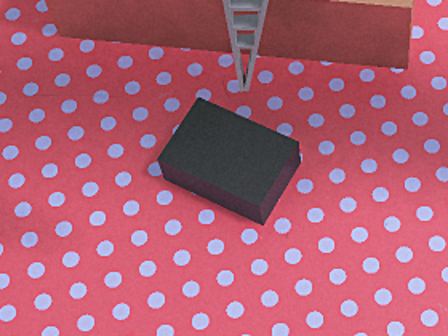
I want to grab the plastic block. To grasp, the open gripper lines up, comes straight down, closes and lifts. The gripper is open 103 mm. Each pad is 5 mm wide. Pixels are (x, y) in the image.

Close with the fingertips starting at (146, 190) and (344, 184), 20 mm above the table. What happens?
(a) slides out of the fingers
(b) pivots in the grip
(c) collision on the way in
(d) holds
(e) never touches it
a
